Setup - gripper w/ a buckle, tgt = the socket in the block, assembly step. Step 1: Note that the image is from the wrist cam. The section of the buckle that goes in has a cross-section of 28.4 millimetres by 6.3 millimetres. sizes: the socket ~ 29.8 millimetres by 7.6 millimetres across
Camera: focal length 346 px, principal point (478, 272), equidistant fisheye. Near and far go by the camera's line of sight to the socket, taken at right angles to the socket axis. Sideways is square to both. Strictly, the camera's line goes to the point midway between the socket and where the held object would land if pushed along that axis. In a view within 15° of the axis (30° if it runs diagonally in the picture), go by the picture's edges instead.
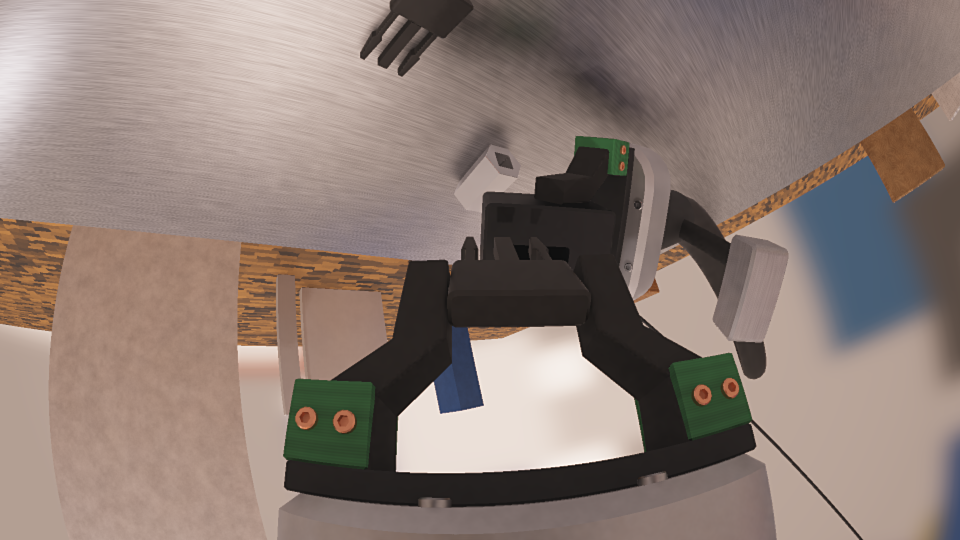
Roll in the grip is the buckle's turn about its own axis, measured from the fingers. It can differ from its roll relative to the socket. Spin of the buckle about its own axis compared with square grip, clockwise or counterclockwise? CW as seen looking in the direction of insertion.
Clockwise
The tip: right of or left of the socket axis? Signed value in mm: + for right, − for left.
-9.4
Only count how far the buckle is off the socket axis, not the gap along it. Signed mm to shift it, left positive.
-9.4 mm
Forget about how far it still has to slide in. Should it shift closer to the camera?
No
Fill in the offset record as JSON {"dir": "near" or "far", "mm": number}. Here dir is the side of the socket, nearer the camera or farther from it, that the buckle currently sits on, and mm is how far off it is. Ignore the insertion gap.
{"dir": "near", "mm": 11.9}
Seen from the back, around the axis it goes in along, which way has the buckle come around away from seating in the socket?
Counterclockwise
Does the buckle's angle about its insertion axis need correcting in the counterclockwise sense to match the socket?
No.
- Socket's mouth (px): (533, 254)
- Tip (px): (501, 244)
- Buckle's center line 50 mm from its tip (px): (520, 306)
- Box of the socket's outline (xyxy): [495, 243, 570, 265]
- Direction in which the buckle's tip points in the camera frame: [-0.02, -0.35, 0.94]
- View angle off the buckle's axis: 16.8 degrees
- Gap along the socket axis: 10.0 mm
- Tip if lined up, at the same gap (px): (537, 263)
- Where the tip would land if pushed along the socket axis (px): (499, 237)
